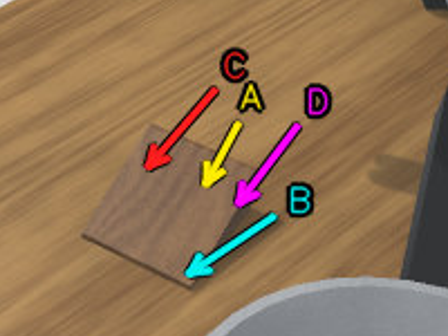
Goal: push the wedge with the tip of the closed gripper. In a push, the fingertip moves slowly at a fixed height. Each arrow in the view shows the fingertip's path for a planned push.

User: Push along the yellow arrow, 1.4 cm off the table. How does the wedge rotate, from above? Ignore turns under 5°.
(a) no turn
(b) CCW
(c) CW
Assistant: c
